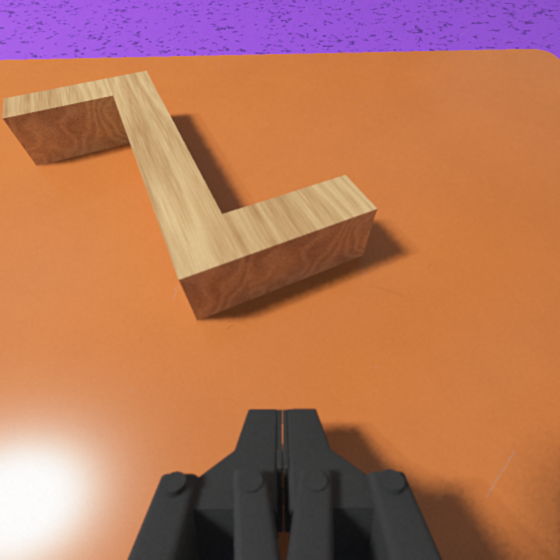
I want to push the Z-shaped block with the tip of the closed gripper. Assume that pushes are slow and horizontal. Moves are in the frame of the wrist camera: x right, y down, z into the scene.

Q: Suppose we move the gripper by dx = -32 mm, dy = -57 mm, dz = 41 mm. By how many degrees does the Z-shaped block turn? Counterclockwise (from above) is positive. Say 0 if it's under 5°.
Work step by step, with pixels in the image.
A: The push goes from (282, 438) to (202, 248).
In the image, it goes mostly up.
The center of mass is at (166, 169).
The push's line passes through the center of mass.
Pushing up, through the center of mass, slides it with almost no turn.
Answer: 0

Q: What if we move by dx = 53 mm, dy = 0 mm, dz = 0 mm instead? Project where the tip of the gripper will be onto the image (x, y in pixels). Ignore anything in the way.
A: (473, 438)

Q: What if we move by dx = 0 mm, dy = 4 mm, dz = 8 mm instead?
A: (282, 438)

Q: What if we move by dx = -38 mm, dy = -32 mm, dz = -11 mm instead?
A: (126, 330)
